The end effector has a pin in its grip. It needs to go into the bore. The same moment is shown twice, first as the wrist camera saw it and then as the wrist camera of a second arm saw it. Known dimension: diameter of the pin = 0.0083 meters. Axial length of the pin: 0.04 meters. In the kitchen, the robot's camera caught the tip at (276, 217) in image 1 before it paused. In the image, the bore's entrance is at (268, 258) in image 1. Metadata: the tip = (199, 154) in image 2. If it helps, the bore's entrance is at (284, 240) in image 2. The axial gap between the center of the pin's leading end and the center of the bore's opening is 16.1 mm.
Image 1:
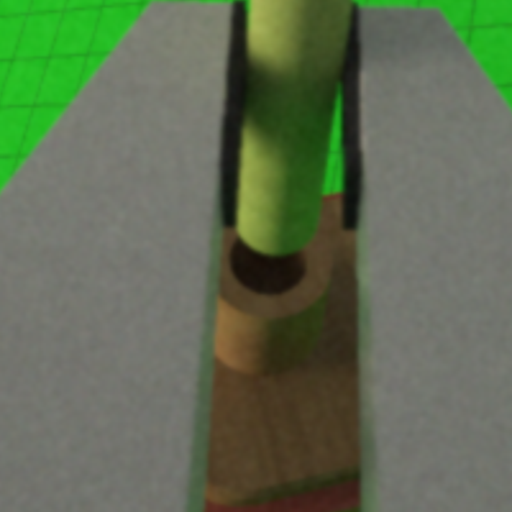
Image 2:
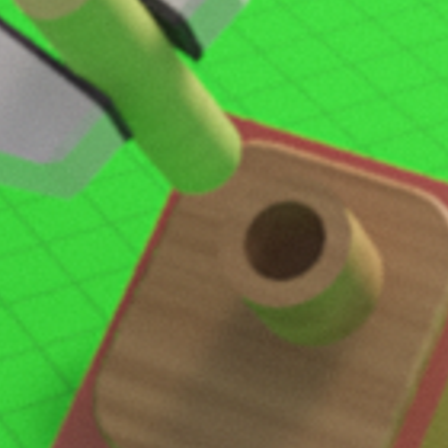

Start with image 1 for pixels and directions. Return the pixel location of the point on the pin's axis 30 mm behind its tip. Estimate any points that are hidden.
(299, 14)
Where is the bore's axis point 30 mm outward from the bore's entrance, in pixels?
(287, 87)
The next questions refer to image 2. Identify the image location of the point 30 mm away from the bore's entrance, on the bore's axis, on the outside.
(193, 125)
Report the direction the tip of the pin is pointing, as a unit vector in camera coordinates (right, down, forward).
[0.26, 0.44, 0.86]
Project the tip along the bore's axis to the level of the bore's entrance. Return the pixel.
(247, 213)
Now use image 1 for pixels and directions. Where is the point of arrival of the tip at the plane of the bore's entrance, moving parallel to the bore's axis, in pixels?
(267, 302)
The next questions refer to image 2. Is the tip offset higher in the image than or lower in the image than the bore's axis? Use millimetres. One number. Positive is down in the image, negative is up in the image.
-3.3
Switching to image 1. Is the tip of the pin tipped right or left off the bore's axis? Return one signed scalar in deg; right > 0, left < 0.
0
